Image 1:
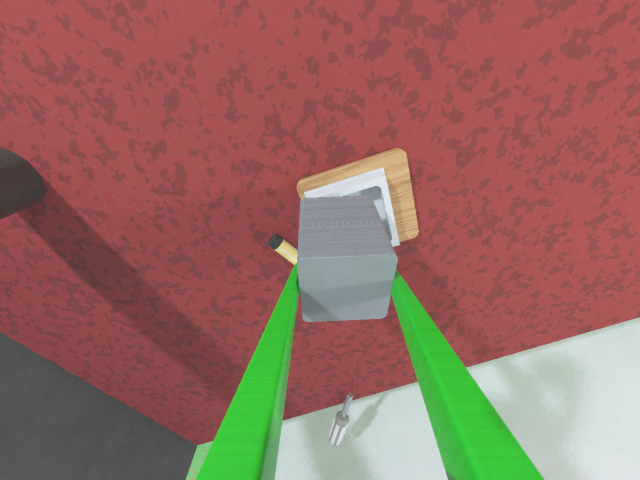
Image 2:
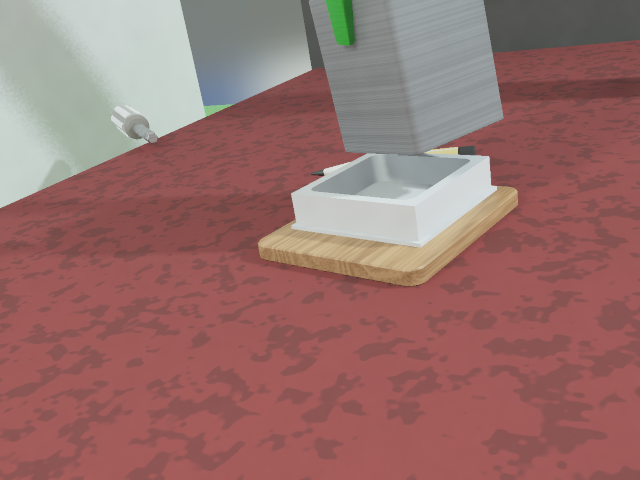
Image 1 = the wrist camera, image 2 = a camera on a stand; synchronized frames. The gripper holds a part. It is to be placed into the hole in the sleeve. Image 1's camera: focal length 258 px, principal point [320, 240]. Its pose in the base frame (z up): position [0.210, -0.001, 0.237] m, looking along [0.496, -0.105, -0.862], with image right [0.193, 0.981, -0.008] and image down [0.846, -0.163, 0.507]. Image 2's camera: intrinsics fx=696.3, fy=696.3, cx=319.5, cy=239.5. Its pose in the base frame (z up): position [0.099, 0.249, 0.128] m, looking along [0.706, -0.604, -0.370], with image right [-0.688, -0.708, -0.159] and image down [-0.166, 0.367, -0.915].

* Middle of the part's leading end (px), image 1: [336, 226]
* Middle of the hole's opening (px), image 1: [355, 223]
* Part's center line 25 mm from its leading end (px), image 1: [338, 244]
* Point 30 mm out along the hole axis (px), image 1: [359, 240]
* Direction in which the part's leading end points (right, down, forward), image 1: [-0.03, -0.59, 0.81]
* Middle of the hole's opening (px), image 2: [390, 174]
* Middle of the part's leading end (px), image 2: [422, 135]
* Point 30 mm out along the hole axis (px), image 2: [383, 114]
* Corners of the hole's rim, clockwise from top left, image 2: [306, 190], [375, 154], [473, 159], [410, 200]
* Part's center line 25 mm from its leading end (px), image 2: [411, 84]
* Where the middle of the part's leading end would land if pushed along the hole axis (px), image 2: [425, 165]
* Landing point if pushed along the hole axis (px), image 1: [335, 218]
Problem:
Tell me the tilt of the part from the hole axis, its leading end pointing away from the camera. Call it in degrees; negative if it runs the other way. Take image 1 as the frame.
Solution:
-6.1
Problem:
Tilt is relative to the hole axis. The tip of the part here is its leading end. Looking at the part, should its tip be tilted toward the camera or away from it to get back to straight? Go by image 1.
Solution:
away
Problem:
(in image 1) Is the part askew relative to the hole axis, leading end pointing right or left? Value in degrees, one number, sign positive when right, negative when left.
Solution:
-1.2
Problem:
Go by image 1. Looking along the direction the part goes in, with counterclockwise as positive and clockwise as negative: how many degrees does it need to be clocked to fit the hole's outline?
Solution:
16.7°
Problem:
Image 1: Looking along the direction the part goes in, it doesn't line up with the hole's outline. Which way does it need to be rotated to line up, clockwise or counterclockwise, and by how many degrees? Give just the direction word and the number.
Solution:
counterclockwise 16.7
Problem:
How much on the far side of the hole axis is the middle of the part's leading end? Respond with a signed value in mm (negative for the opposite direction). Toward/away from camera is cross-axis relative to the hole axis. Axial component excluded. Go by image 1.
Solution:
-8.5
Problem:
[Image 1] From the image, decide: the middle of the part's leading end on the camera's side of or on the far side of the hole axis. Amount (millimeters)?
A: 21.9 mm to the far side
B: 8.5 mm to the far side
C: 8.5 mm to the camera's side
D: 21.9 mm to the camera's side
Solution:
C
